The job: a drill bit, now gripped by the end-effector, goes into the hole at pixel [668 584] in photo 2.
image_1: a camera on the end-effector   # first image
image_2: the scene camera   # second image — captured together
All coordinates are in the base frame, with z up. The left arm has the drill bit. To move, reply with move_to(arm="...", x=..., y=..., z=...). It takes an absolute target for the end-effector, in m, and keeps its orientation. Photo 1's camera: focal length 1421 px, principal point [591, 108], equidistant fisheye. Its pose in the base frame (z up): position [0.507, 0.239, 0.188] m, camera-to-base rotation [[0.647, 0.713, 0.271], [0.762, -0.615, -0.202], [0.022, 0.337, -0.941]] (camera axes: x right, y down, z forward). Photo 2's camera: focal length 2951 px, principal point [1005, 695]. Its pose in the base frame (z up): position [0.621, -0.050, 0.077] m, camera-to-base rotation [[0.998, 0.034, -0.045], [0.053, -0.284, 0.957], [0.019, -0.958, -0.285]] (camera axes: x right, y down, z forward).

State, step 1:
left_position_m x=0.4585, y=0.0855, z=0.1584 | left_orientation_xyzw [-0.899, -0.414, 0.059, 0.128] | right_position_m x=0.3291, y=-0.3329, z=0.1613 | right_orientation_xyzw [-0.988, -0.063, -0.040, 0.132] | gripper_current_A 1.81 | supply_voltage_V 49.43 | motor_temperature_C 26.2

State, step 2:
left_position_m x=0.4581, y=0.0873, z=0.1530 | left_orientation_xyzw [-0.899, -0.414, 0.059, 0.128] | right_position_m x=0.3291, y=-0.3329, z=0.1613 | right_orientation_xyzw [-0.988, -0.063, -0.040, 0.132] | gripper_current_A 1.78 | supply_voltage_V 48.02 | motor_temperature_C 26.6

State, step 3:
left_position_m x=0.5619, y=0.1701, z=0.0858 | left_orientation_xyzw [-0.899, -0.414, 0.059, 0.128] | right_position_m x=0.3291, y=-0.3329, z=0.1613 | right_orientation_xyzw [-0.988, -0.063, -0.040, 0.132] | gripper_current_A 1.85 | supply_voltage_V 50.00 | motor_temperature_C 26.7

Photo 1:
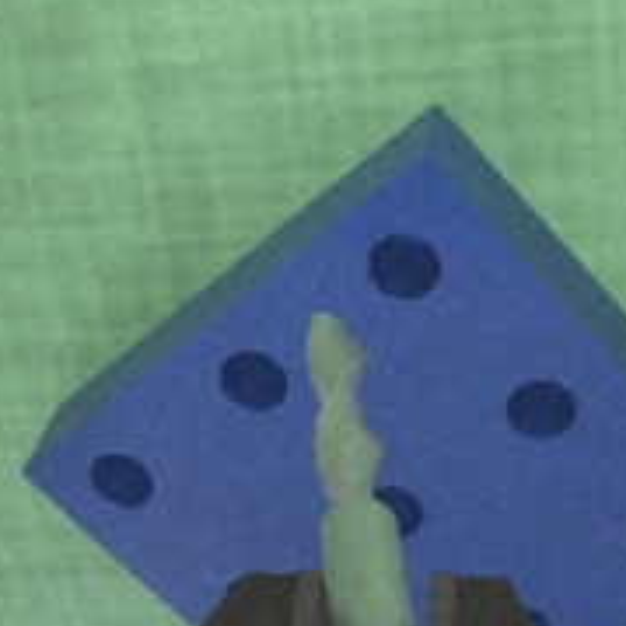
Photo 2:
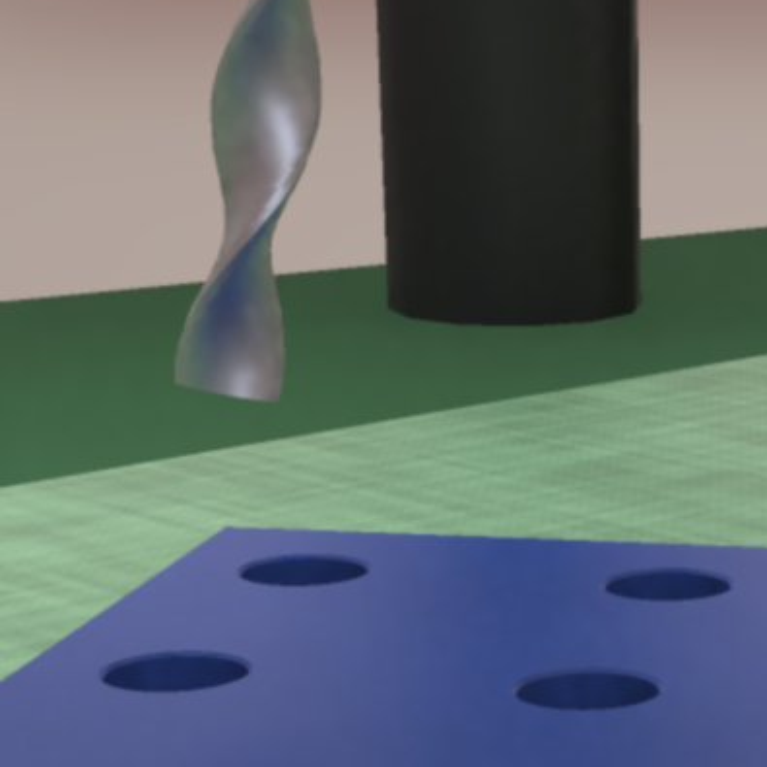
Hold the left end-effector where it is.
move_to(arm="left", x=0.5619, y=0.1701, z=0.0858)

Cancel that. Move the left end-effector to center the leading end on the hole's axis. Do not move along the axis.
move_to(arm="left", x=0.5938, y=0.1758, z=0.0858)
